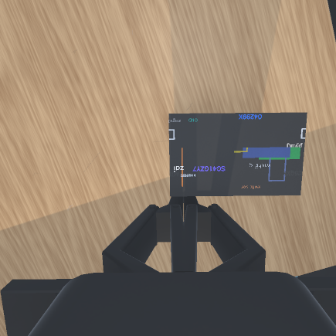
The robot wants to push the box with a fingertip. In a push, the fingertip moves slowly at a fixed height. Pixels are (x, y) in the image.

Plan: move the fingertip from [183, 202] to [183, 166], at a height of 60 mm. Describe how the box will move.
It slides, and turns clockwise by about 20° (seen from above).
